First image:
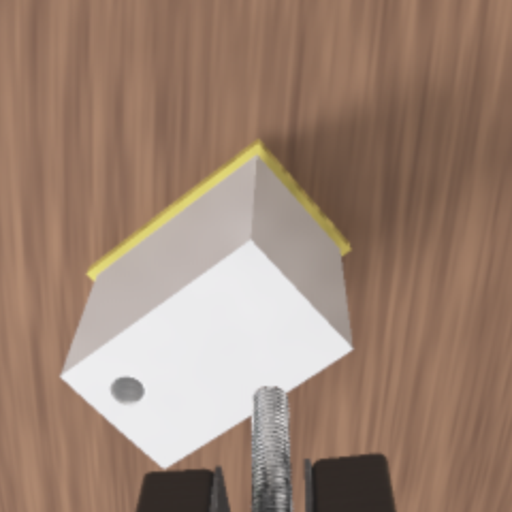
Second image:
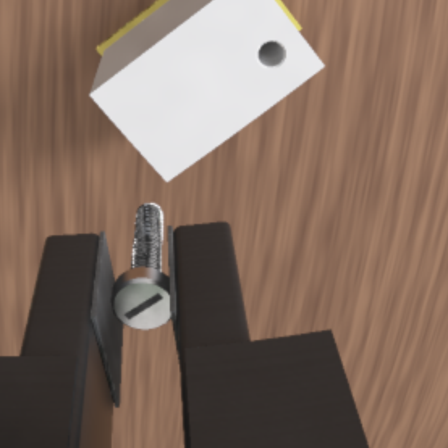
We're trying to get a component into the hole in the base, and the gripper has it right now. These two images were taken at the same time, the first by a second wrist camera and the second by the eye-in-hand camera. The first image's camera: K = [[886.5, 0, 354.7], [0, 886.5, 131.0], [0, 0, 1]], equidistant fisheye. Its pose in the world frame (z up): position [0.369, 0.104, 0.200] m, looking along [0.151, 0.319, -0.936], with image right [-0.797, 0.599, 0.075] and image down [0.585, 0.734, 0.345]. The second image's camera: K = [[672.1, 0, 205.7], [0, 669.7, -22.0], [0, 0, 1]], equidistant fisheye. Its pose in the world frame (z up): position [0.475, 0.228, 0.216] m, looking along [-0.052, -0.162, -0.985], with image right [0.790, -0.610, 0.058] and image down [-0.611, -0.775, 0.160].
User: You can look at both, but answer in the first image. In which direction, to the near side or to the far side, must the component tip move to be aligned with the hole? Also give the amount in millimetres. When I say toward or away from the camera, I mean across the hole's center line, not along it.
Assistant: 31.7 mm to the far side
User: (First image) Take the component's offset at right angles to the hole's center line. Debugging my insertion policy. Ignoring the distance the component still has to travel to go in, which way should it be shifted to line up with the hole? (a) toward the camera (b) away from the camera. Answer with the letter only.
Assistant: b
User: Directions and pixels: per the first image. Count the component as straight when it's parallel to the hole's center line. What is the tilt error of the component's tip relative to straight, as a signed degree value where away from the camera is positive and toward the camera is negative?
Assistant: -2°
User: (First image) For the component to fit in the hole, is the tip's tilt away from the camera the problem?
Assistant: No
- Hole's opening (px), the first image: (128, 391)
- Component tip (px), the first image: (270, 398)
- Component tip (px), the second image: (149, 213)
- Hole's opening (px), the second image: (271, 54)
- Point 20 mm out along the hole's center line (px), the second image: (284, 77)
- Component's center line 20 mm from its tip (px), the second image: (146, 259)
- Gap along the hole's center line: 36.8 mm
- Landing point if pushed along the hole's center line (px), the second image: (152, 148)
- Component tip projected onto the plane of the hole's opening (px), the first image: (271, 286)
